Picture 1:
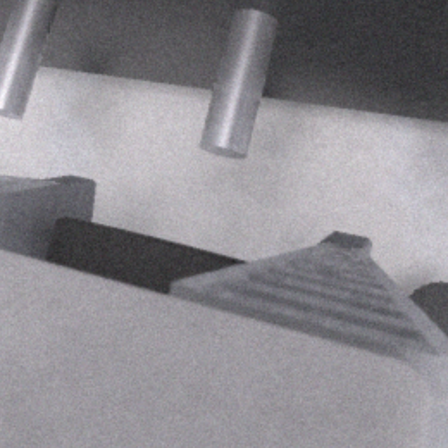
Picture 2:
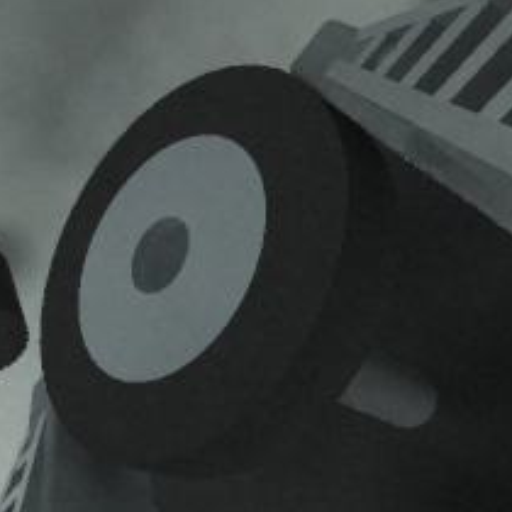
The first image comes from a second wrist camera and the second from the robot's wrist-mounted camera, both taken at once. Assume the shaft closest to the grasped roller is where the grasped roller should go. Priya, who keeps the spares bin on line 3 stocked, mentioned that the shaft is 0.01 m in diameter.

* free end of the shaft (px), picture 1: (222, 151)
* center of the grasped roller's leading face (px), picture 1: (187, 251)
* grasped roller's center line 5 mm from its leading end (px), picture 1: (181, 275)
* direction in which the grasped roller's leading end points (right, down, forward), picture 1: [0.25, -0.95, 0.17]
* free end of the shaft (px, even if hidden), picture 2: (301, 352)
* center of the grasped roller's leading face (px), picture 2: (212, 280)
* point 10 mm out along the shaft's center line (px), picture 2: (258, 333)
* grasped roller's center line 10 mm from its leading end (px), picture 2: (159, 255)
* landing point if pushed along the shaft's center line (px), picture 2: (306, 325)
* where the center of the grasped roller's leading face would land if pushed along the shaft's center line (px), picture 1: (212, 152)

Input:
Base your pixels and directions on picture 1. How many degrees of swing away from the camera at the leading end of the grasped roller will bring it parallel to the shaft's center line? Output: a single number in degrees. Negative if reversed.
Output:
0

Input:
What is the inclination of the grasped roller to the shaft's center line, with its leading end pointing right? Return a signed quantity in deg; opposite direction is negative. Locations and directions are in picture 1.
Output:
0

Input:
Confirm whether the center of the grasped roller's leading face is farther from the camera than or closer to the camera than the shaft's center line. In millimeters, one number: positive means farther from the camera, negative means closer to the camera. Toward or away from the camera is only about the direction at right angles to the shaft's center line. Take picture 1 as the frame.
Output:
3.8

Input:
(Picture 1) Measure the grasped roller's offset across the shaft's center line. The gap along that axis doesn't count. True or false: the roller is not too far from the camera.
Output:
False

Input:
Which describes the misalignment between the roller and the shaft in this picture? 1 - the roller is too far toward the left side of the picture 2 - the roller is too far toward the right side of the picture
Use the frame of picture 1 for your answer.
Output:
1

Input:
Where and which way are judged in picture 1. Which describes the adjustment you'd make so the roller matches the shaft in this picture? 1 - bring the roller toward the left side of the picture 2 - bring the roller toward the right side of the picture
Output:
2

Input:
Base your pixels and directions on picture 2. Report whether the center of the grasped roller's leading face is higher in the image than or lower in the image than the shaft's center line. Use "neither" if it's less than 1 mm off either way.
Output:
higher

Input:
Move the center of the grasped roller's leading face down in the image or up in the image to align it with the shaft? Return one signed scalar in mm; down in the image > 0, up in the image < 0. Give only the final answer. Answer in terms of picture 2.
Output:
4.1
